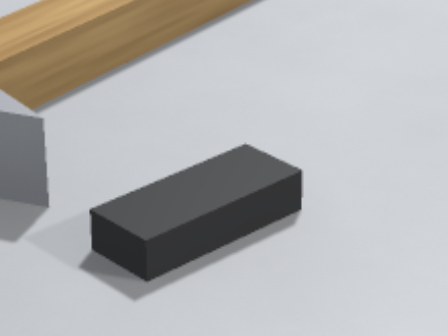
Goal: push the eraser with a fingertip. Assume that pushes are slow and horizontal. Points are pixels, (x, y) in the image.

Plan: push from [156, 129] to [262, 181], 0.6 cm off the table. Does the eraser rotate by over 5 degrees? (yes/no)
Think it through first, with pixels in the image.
In the image, it goes mostly right.
The center of mass is at [198, 209].
The push's line passes above the center of mass.
Pushing right, above the center of mass, turns it clockwise.
Answer: yes
